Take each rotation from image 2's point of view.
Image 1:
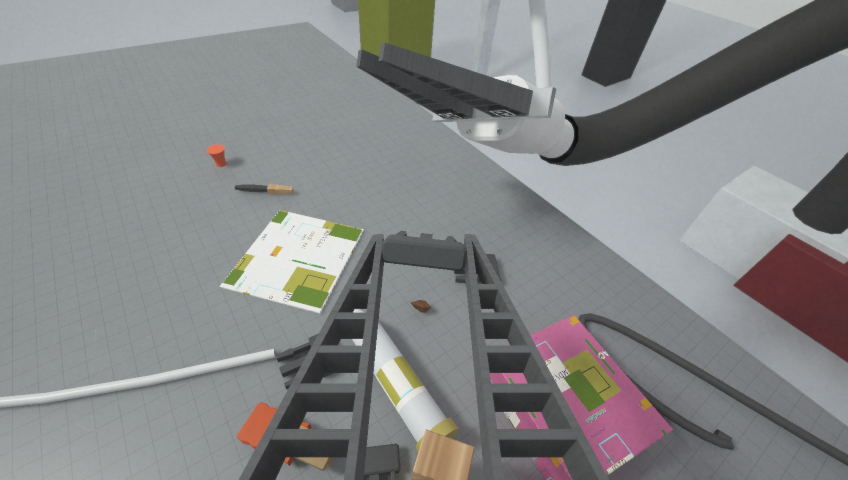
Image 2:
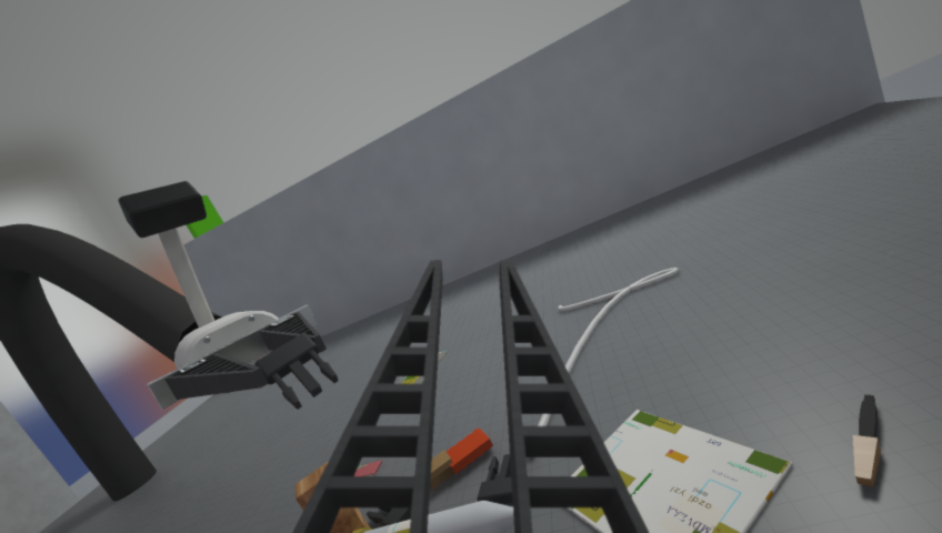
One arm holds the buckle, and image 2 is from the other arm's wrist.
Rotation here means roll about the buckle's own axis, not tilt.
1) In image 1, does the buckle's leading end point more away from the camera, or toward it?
away
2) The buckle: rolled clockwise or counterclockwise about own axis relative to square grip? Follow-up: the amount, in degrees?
counterclockwise, 6 degrees
